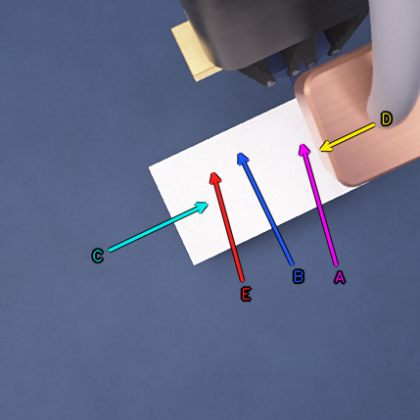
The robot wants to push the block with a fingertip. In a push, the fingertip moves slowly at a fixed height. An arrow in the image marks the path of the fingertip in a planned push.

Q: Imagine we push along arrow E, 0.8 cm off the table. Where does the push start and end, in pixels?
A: From [242, 280] to [213, 174]

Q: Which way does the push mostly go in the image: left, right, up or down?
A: up

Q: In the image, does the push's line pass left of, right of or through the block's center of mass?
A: Left of it

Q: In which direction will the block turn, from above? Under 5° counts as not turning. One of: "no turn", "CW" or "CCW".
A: CW
